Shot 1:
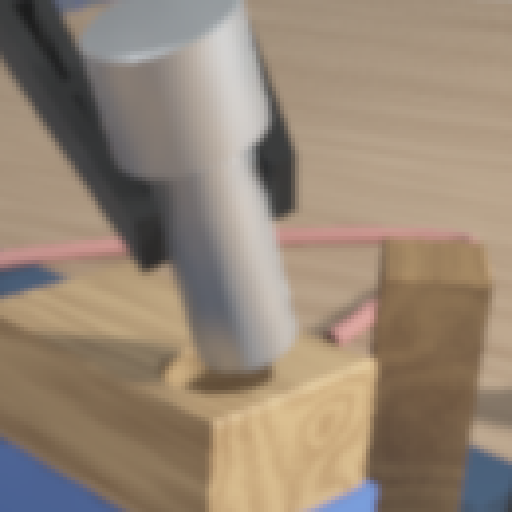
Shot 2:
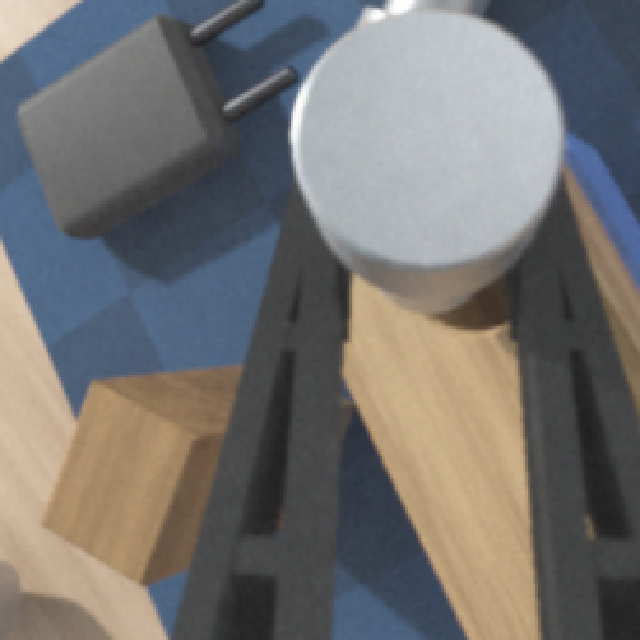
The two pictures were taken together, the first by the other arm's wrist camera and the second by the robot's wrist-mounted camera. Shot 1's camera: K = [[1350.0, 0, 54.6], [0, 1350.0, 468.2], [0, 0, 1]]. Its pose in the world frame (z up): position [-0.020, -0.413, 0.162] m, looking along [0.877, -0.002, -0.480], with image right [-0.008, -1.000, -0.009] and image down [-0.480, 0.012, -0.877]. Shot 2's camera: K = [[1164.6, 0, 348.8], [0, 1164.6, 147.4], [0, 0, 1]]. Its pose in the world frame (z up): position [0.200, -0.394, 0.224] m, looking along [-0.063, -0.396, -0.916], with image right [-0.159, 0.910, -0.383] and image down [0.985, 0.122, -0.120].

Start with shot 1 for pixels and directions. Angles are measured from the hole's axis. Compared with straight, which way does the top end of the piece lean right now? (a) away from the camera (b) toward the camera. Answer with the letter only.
b
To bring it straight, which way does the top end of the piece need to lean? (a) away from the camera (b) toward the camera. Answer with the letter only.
a
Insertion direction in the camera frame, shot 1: [0.01, 0.88, 0.48]
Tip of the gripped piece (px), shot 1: (247, 345)
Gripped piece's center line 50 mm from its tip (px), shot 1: (178, 92)
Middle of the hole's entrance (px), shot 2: (471, 265)
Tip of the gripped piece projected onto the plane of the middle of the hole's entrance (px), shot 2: (438, 252)
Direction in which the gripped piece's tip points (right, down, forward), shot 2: [0.06, 0.26, 0.96]
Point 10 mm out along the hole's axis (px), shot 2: (450, 263)
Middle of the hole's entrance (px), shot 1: (215, 369)
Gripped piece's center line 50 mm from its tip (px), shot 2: (427, 167)
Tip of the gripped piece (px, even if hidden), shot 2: (427, 250)
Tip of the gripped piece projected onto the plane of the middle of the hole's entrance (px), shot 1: (245, 371)
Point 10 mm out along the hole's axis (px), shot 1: (218, 318)
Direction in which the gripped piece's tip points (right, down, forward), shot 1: [0.30, 0.73, 0.61]
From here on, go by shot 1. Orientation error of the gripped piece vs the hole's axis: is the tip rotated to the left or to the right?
Right
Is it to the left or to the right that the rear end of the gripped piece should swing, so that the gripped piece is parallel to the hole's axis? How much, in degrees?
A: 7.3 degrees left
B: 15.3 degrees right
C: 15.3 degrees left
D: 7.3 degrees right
B
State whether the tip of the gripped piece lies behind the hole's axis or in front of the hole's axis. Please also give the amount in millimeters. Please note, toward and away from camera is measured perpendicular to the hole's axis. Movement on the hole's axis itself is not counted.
In front, 0.3 mm
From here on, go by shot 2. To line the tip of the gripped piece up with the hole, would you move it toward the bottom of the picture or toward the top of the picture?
Down
